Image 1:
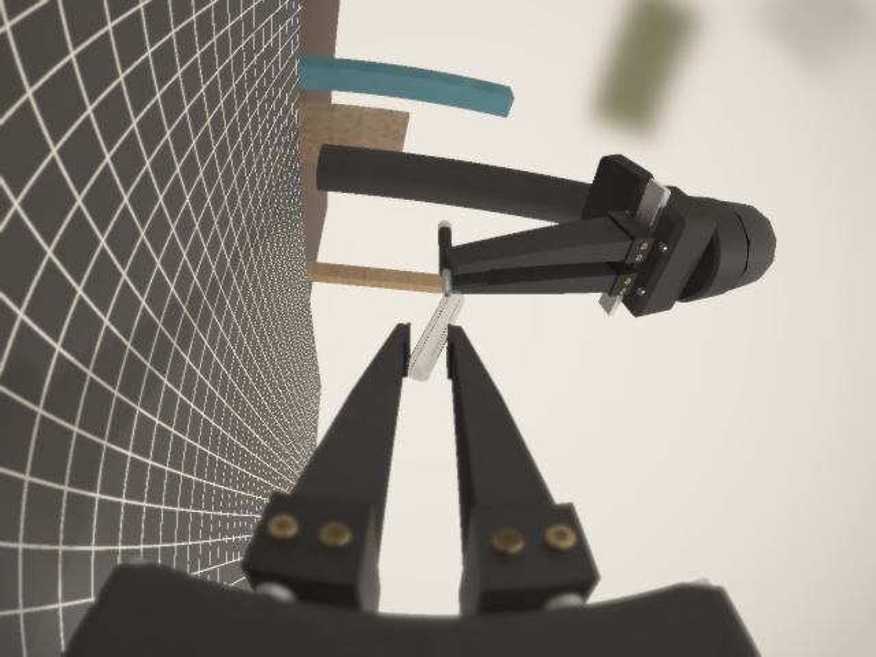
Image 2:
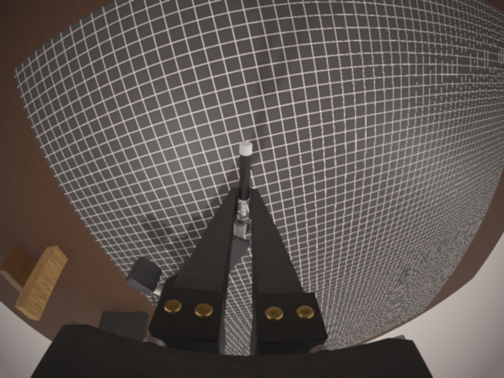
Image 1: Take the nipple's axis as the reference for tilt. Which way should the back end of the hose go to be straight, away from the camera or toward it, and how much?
Away from the camera, 5 degrees.
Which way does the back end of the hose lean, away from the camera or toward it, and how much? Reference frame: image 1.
Toward the camera, 5 degrees.
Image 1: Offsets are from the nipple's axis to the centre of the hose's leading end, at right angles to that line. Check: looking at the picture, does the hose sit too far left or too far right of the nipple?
Too far right
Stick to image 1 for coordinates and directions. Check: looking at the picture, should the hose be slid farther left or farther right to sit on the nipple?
Farther left
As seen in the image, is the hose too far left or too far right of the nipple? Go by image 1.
Too far right
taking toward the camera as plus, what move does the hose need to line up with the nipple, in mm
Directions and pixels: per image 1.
-1.8 mm
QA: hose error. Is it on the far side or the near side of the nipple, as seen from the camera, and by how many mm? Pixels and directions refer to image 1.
Near side, 1.8 mm
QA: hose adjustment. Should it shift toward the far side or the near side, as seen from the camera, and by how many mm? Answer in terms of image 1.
Far side, 1.8 mm
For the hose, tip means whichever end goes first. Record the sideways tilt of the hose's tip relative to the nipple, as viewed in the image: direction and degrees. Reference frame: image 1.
Right, 20°
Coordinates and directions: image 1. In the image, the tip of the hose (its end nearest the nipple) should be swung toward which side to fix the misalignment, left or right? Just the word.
left
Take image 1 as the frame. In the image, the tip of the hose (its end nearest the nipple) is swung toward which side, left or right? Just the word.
right
